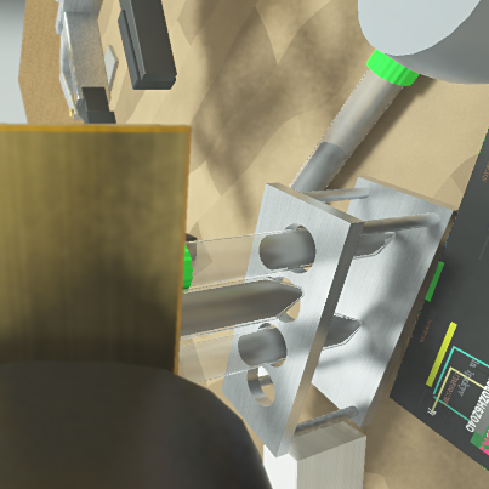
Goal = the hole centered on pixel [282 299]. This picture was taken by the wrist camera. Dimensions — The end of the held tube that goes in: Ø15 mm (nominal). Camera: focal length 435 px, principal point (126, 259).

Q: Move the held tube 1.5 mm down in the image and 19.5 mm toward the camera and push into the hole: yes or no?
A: No. That move goes the wrong way. Shift the held tube 1.5 mm down in the image and 19.5 mm away from the camera. Then slide it straight in.
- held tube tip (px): (300, 292)
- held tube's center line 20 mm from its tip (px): (253, 301)
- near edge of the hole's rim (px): (299, 296)
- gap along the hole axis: 8.1 mm
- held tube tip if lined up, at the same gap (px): (266, 302)
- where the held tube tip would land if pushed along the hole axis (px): (318, 288)
